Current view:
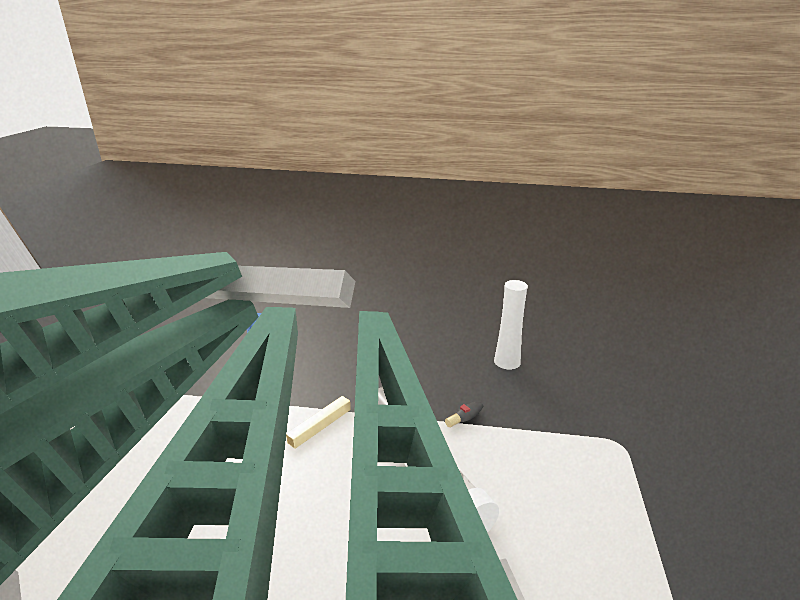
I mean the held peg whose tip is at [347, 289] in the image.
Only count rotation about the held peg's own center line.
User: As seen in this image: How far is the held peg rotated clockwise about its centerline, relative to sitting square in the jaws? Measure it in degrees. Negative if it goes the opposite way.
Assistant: -31.7
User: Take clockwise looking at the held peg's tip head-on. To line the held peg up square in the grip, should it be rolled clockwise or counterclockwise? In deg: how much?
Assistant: Clockwise, 31.7 degrees
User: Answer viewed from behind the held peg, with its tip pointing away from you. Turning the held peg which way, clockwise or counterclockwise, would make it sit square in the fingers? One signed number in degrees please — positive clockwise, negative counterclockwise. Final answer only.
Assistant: -31.7
